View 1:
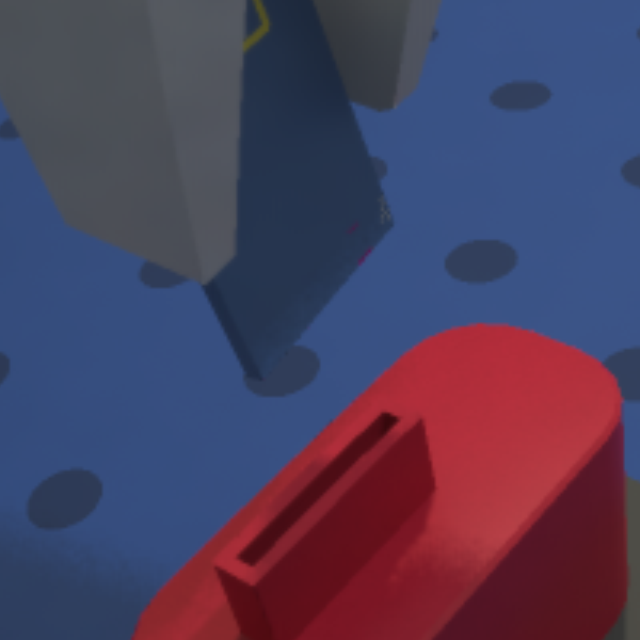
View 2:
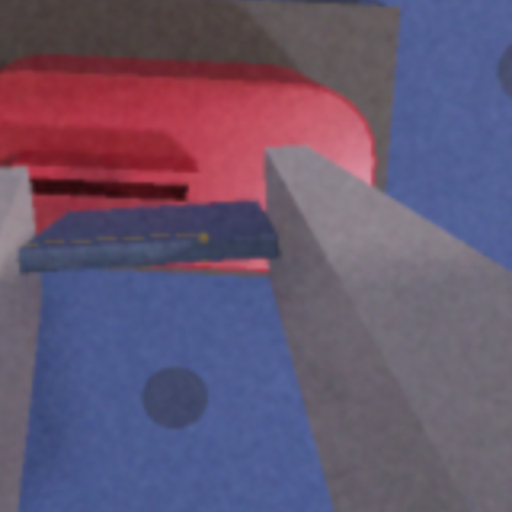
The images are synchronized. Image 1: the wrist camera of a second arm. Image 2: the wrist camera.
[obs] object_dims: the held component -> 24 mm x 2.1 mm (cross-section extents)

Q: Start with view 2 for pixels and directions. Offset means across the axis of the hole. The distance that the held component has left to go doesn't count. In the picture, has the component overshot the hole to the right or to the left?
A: It has overshot to the right.
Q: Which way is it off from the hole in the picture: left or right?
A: Right
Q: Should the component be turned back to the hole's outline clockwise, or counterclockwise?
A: clockwise
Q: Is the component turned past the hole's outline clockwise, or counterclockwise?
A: counterclockwise
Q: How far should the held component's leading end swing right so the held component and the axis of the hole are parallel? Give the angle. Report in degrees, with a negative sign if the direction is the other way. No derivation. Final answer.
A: -5
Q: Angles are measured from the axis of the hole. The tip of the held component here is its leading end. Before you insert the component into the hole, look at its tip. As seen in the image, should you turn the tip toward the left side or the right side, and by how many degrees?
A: The left side, 5 degrees
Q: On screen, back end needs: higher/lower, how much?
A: Lower, 8°
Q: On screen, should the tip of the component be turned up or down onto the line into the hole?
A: up
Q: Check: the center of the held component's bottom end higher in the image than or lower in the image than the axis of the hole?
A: Higher
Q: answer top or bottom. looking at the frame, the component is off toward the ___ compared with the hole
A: top
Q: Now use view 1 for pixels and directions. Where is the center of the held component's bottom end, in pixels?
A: (324,298)
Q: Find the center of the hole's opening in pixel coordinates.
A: (320,485)
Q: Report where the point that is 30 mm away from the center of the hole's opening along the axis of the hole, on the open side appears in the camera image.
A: (258,255)
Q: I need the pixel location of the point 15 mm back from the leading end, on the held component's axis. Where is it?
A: (272,175)
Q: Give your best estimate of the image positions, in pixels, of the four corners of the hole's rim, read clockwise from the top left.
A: (234,557), (383,410), (401,418), (252,567)
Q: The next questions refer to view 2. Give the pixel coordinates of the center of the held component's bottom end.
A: (163,213)
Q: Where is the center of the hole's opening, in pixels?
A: (105,189)
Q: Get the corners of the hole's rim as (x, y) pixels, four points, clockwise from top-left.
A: (23,177), (188,184), (187,201), (22,193)
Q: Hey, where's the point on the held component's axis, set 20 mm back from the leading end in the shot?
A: (153,236)
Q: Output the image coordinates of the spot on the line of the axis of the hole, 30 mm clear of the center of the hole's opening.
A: (96,248)
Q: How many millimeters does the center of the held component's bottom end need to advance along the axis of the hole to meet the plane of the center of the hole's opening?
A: 19 mm
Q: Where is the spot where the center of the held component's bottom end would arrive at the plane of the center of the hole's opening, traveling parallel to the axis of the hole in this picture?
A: (159,181)
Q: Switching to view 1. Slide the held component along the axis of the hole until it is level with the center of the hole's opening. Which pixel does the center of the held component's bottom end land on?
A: (356,434)
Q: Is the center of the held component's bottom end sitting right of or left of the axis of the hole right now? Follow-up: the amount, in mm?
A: 5 mm right
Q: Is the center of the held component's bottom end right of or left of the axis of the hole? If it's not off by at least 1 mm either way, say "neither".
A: Right
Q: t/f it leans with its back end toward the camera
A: false
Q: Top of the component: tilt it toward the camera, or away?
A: Toward
